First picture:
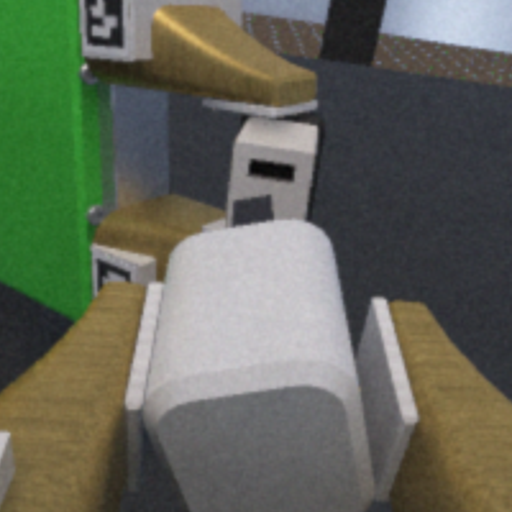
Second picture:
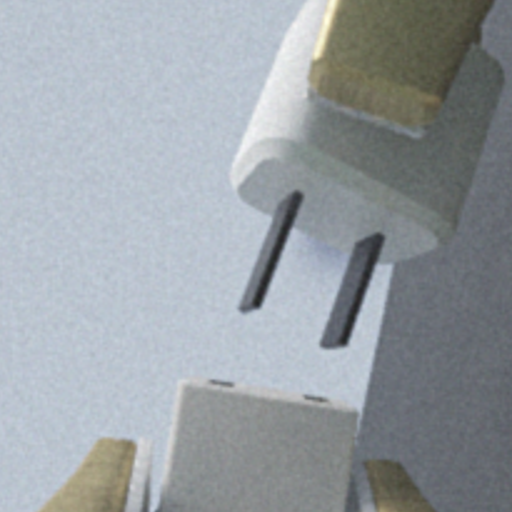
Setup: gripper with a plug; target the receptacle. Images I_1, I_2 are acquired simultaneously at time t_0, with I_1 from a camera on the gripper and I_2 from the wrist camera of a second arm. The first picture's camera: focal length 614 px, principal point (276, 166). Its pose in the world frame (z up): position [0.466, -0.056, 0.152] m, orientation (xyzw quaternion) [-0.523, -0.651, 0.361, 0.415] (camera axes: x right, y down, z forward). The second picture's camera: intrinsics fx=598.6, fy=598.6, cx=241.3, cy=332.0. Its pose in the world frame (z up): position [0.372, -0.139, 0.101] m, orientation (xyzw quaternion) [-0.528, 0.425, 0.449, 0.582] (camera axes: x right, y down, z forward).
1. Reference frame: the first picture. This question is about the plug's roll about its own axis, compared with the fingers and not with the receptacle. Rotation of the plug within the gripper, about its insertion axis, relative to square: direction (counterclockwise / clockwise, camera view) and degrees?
counterclockwise, 17°

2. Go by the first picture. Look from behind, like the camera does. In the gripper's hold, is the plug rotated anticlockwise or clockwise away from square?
It's rotated anticlockwise by 17 degrees.
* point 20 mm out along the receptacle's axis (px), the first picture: (252, 252)

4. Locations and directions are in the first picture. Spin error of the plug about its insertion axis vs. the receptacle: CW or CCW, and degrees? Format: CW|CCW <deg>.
CCW 17

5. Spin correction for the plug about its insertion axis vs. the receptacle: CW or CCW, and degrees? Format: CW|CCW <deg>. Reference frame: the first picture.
CW 17
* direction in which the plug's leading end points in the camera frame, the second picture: [-0.35, 0.92, -0.17]
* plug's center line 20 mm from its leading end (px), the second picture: (339, 197)
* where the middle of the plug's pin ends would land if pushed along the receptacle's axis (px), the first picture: (265, 212)
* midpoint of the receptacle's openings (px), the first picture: (267, 203)
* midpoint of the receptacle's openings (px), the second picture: (268, 390)
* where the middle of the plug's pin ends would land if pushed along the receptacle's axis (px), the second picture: (280, 392)
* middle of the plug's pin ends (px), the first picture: (260, 230)

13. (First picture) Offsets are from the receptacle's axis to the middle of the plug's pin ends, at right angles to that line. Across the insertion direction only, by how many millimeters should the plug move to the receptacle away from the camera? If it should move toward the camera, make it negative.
-1.6 mm
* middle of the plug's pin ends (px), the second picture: (290, 330)

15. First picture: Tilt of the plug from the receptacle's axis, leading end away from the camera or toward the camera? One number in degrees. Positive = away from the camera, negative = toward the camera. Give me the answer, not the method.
-10

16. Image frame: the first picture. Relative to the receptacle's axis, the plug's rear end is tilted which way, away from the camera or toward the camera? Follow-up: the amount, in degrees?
10° away

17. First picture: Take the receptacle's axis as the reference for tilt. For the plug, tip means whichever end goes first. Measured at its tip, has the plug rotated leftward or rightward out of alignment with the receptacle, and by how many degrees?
Leftward, 11°

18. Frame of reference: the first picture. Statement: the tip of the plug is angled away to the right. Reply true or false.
false
